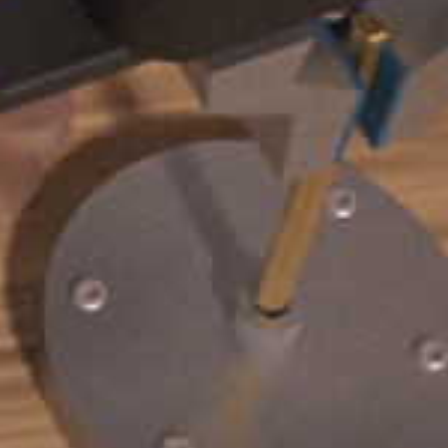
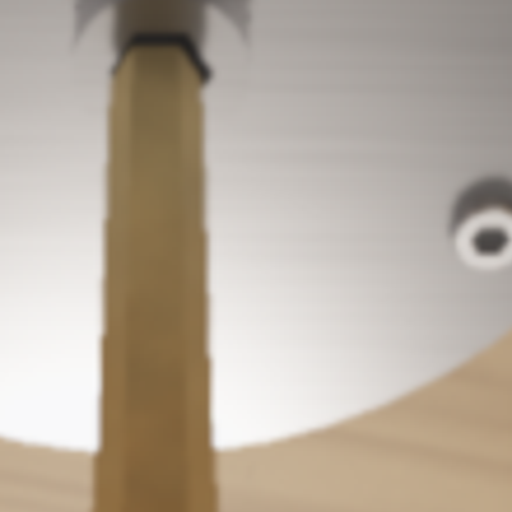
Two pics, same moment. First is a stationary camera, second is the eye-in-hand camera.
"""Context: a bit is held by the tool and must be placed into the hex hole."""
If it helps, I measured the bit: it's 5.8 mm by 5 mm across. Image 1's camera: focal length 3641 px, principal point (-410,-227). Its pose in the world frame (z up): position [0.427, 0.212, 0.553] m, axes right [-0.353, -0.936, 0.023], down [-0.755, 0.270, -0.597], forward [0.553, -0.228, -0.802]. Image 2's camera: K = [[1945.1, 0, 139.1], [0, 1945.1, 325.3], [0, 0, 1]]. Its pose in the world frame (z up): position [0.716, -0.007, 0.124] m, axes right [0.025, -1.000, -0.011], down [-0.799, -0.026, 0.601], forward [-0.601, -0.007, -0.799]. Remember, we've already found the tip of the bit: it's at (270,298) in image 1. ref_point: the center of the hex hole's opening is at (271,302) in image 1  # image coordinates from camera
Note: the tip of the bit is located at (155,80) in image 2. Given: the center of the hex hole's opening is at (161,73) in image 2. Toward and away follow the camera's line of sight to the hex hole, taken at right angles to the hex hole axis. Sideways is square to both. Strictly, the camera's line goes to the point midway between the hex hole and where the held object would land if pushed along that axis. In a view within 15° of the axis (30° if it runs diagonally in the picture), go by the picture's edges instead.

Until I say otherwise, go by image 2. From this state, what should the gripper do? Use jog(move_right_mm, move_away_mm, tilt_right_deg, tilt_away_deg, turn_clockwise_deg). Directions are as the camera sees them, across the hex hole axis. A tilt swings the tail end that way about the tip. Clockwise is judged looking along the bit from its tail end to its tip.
jog(0.3, 0.2, 0, 0, 0)
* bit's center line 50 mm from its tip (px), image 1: (327,143)
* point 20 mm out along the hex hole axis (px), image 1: (293,242)
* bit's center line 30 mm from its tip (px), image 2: (155,382)
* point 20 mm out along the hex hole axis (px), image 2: (160,257)
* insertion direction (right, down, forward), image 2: [0.01, -0.60, 0.80]
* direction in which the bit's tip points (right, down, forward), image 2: [0.01, -0.60, 0.80]
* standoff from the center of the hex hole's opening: 0.1 cm
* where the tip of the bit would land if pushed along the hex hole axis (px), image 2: (156,71)
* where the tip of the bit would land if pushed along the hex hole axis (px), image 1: (269,301)
